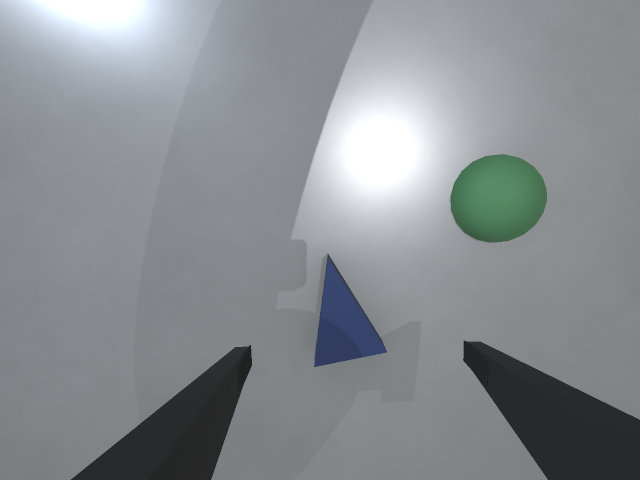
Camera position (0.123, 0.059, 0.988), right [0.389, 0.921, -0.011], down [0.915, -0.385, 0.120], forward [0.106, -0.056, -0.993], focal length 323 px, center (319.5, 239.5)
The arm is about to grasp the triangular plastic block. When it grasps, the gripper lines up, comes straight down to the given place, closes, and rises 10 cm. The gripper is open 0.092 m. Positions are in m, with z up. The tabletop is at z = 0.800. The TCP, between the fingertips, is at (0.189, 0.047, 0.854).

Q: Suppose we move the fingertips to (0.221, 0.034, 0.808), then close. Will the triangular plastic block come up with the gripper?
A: No
